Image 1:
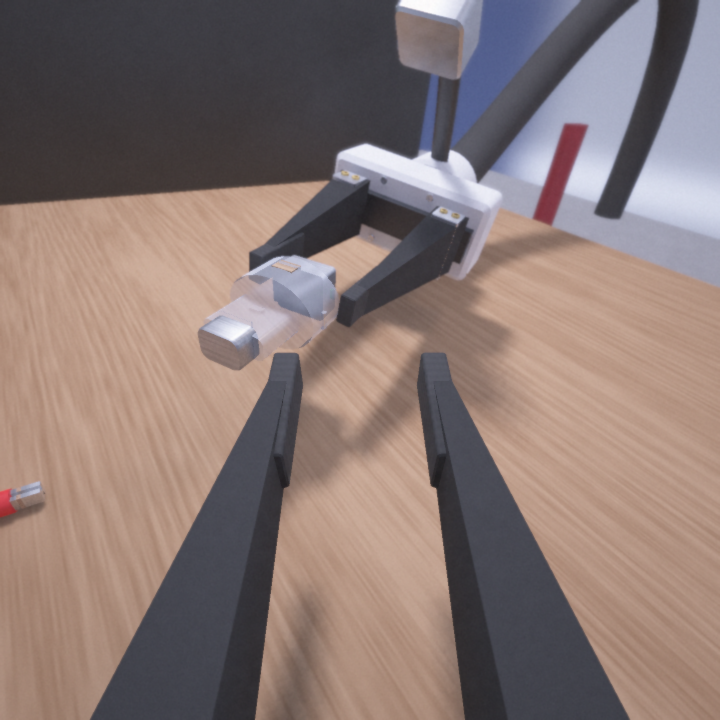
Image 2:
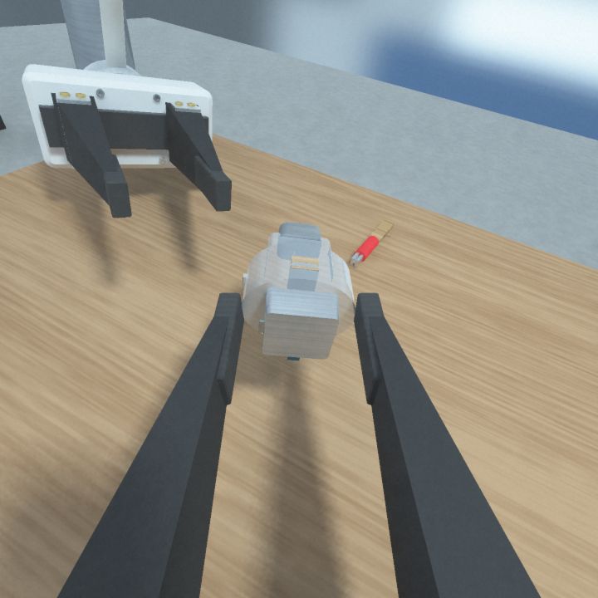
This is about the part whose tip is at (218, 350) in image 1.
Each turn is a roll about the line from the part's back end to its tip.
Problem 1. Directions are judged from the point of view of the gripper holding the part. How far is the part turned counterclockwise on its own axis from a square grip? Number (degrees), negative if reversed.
-8
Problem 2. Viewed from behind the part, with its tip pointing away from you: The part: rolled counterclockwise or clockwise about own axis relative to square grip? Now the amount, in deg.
Clockwise, 8°
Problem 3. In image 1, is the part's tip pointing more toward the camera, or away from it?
Toward
